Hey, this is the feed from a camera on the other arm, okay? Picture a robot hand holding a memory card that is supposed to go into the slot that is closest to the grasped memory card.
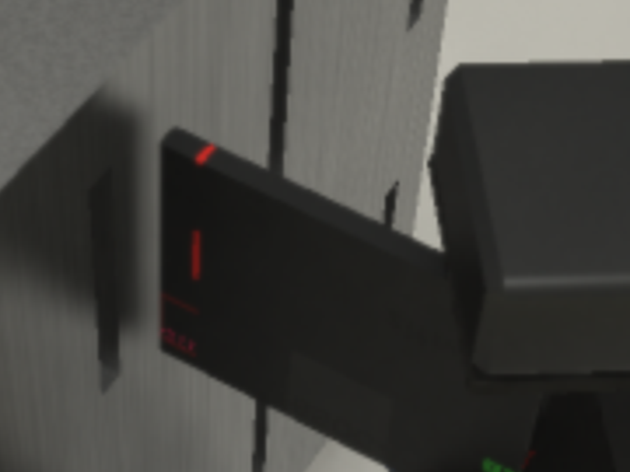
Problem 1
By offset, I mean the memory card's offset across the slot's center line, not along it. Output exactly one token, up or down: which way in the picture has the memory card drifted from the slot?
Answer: up

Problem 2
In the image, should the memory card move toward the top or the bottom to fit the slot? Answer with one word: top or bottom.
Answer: bottom

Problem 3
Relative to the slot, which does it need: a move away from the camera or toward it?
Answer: toward

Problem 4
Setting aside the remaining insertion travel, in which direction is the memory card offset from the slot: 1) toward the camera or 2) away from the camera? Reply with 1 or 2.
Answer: 2
